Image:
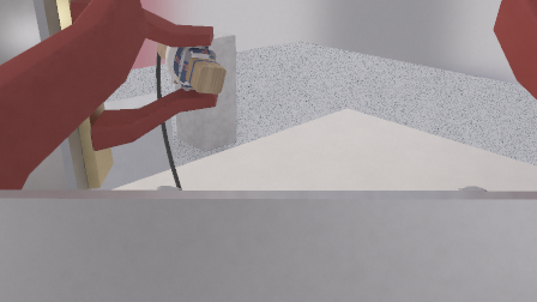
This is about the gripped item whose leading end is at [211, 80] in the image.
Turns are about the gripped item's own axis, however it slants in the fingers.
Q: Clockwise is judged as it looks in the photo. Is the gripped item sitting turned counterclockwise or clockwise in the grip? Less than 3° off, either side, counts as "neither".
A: Clockwise
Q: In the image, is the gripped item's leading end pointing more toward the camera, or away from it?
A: Toward
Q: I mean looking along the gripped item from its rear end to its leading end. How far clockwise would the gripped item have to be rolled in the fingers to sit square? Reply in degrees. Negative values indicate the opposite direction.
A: +18
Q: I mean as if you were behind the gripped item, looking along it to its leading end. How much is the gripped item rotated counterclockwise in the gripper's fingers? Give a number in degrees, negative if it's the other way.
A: +18
